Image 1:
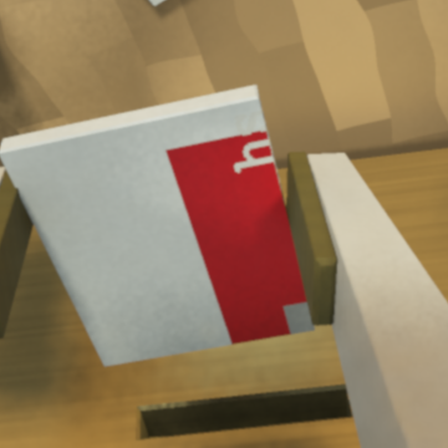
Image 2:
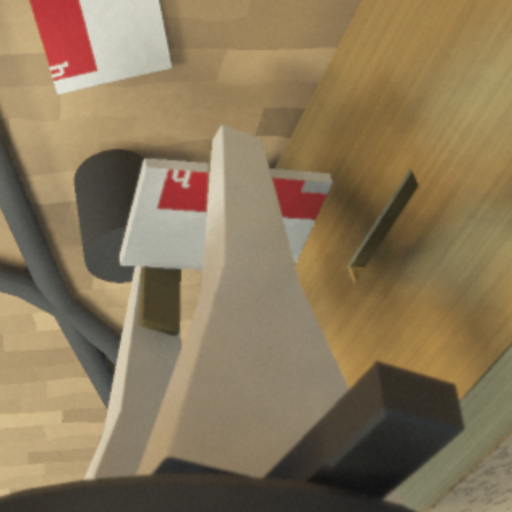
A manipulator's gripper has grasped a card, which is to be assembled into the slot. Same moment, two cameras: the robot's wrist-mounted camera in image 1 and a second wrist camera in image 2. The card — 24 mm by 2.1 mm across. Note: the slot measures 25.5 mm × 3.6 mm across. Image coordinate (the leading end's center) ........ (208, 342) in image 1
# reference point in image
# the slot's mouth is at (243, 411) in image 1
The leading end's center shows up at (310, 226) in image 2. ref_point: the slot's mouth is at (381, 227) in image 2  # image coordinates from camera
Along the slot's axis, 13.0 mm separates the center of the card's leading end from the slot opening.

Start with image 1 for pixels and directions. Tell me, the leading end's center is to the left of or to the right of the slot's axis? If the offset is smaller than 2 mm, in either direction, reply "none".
left
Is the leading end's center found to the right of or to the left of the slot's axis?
left
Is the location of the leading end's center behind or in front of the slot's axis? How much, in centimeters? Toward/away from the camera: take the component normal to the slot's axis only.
0.15 cm behind
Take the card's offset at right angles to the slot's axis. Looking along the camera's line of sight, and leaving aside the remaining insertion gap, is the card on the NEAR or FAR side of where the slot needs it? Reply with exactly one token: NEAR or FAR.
FAR
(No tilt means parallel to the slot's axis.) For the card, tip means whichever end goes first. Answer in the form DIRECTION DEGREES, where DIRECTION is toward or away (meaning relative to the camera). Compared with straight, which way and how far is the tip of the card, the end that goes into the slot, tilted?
toward 4.3
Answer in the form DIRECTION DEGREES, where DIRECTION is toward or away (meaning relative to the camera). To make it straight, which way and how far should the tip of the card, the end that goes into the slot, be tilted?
away 4.3
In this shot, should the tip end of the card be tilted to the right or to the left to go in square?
It should be tilted to the left.
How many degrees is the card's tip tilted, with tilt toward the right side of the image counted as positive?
5.7°
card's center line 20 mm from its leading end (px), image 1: (161, 214)
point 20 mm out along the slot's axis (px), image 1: (225, 310)
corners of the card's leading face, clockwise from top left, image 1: (106, 352), (312, 316), (315, 331), (105, 367)
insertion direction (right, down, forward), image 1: [0.14, 0.77, 0.63]
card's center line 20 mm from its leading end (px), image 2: (200, 219)
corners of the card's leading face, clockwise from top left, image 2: (330, 173), (333, 182), (291, 274), (289, 265)
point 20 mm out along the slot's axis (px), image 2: (282, 217)
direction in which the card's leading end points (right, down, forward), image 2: [0.97, 0.06, 0.23]
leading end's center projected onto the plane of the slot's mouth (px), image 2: (372, 232)
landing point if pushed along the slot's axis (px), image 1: (221, 404)
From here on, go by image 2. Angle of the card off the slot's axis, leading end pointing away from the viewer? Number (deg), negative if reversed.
-6.9
